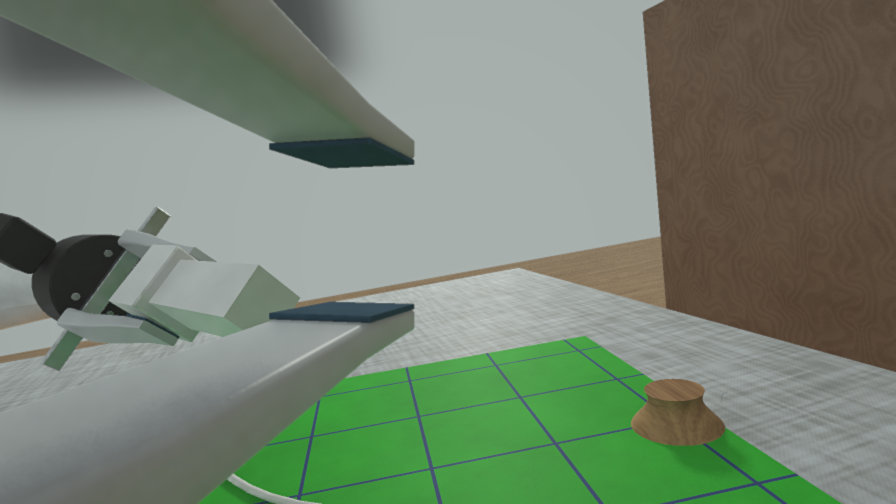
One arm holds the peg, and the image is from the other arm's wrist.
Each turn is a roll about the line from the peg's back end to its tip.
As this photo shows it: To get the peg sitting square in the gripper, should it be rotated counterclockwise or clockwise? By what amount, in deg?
Counterclockwise, 3°
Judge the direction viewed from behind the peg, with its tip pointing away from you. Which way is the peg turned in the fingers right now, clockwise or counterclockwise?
Counterclockwise
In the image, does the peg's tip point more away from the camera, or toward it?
Toward
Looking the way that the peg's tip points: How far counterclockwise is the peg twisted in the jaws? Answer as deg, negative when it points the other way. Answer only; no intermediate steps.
3
